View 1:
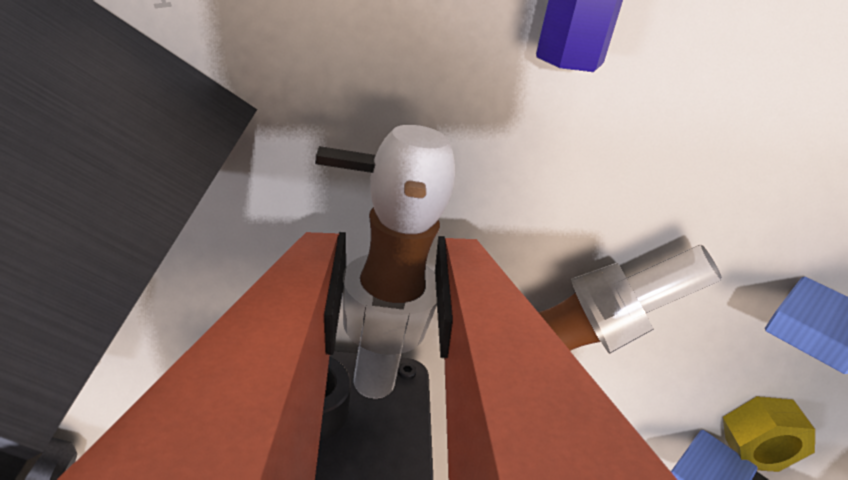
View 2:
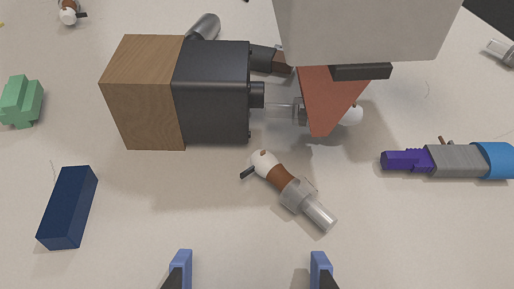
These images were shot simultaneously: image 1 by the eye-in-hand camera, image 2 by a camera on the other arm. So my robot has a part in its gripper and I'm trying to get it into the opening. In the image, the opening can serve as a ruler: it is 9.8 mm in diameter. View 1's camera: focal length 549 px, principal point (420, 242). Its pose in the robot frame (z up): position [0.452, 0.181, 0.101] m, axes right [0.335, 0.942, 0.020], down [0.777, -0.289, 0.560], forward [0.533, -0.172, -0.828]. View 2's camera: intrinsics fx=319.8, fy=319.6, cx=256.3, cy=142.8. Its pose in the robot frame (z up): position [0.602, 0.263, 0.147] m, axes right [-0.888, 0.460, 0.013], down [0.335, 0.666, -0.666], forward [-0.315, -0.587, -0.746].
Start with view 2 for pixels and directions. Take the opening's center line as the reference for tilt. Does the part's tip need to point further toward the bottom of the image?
Yes
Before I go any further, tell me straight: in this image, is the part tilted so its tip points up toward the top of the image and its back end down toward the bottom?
Yes
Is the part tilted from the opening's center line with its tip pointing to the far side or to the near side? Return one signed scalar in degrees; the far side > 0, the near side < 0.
+0.7
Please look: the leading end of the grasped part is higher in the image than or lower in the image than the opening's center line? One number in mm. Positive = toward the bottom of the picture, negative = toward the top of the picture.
+8.7
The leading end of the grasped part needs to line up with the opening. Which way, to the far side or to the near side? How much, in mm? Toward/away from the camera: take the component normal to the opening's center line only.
9.4 mm to the far side
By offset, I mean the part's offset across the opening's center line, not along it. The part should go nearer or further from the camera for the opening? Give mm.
Further, 9.4 mm.
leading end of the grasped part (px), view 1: (373, 383)
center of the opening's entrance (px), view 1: (311, 381)
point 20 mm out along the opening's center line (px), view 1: (315, 308)
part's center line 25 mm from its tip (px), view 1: (391, 289)
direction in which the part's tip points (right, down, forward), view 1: [-0.18, 0.83, 0.53]
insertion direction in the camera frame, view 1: [-0.15, 0.82, 0.55]
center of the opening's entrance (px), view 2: (263, 95)
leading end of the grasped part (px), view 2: (265, 109)
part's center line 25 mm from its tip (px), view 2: (308, 111)
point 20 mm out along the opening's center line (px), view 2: (296, 95)
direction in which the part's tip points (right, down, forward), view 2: [-1.00, -0.05, 0.01]
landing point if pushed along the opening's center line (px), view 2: (264, 109)
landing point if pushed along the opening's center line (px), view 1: (373, 385)
